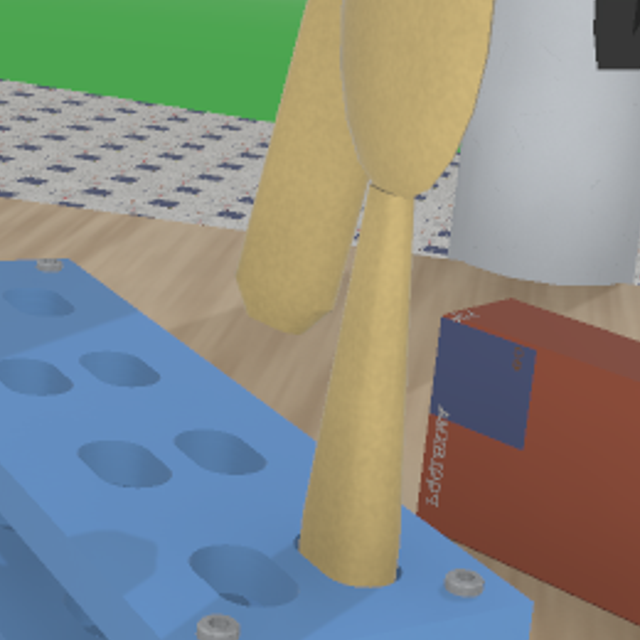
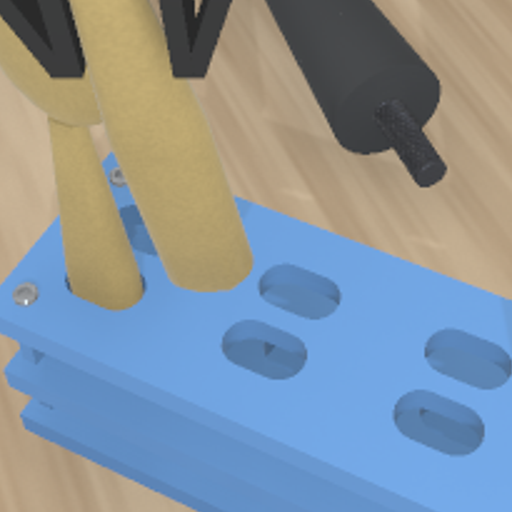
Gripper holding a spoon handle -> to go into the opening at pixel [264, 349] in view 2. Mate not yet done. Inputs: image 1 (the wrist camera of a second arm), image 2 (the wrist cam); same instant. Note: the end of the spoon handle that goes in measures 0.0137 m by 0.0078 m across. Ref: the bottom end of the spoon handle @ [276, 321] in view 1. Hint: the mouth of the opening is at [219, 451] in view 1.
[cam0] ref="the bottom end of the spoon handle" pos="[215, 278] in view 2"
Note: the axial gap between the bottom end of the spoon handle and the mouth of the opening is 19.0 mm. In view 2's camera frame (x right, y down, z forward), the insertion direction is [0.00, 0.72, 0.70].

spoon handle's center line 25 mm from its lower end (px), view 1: [328, 128]
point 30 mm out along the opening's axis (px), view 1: [244, 221]
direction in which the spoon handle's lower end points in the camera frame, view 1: [-0.26, 0.96, 0.12]
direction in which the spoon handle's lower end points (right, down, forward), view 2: [0.12, 0.65, 0.75]
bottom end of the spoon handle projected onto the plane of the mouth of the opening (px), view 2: [224, 346]
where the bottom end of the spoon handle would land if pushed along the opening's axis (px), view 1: [259, 468]
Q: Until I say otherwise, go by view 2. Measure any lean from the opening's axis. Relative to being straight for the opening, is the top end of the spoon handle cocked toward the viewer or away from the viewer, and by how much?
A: Toward the viewer, 4°
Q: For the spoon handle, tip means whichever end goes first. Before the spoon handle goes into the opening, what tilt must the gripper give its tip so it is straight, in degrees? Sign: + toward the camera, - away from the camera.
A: +4°
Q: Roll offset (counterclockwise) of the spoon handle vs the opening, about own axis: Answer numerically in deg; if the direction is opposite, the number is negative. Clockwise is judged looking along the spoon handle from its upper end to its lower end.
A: 25
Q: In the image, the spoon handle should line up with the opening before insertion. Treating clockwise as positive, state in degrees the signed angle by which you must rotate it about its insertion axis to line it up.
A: +25°
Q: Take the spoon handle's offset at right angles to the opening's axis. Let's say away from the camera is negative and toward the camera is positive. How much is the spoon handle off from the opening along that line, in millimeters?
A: -1.6 mm
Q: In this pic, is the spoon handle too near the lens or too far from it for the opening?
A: Too far
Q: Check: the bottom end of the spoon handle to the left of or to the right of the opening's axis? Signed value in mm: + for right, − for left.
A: -6.6
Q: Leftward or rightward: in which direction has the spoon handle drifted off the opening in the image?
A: Leftward
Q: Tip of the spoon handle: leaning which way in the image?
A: Right
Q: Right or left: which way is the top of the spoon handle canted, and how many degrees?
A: Left, 7 degrees
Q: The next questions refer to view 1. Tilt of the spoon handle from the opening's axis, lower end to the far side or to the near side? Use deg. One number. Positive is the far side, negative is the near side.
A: 0
